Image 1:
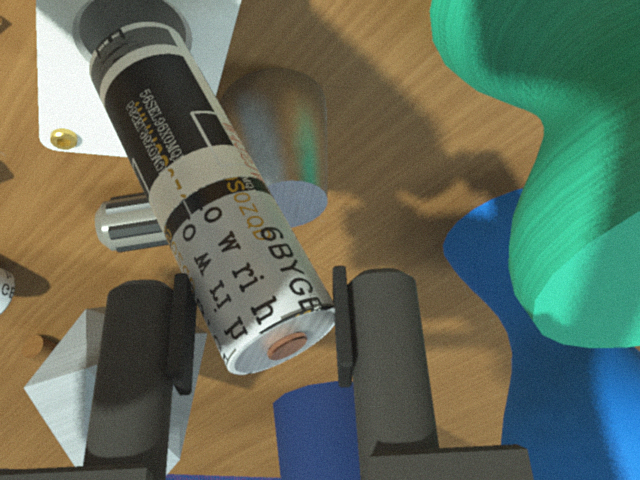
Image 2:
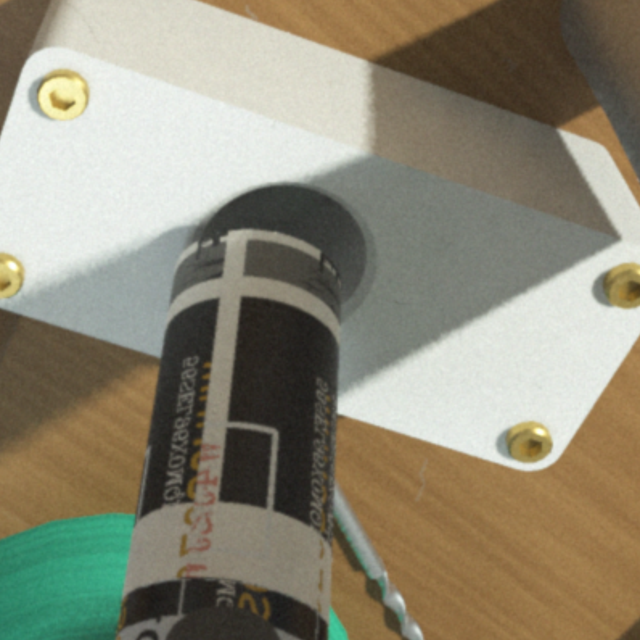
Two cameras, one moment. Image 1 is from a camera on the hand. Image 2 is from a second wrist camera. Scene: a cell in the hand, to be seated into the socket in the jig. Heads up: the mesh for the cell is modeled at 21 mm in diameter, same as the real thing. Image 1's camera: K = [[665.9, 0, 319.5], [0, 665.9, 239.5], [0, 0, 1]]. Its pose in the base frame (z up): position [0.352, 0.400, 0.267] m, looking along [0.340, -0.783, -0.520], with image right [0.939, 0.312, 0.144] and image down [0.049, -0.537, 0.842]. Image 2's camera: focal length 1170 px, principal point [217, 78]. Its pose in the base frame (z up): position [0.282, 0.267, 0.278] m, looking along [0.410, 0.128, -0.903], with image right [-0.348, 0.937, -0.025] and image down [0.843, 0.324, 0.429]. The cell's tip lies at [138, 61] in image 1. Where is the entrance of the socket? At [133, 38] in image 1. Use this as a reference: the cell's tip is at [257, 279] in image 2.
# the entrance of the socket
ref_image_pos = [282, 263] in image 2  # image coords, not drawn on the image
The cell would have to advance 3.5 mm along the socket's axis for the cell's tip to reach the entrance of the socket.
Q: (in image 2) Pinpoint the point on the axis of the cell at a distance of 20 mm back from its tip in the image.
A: [243, 425]
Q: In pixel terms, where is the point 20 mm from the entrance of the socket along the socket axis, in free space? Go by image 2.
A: [287, 365]
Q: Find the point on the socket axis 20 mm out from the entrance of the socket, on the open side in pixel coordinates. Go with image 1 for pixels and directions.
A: [133, 109]
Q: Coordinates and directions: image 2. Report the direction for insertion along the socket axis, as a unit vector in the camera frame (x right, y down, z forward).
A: [0.02, -0.43, 0.90]
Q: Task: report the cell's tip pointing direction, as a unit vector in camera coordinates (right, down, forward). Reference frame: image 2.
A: [0.11, -0.70, 0.70]
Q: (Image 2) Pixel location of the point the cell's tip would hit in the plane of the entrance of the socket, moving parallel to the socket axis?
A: [257, 263]
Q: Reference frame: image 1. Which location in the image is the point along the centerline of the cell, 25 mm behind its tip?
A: [183, 148]
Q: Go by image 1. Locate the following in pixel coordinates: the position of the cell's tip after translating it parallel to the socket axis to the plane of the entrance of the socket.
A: [138, 49]
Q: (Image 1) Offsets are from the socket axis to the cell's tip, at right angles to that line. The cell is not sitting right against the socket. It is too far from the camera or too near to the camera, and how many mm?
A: Too far from the camera, by 3.0 mm.
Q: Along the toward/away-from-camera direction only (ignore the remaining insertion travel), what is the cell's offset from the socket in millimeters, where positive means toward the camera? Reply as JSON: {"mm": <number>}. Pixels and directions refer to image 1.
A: {"mm": -3.0}
